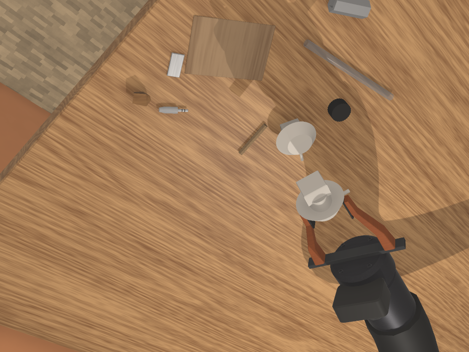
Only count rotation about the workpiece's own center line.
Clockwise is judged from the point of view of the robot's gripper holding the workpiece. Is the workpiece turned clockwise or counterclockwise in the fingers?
Clockwise
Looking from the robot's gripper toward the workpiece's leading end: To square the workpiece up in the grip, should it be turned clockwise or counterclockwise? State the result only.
Counterclockwise
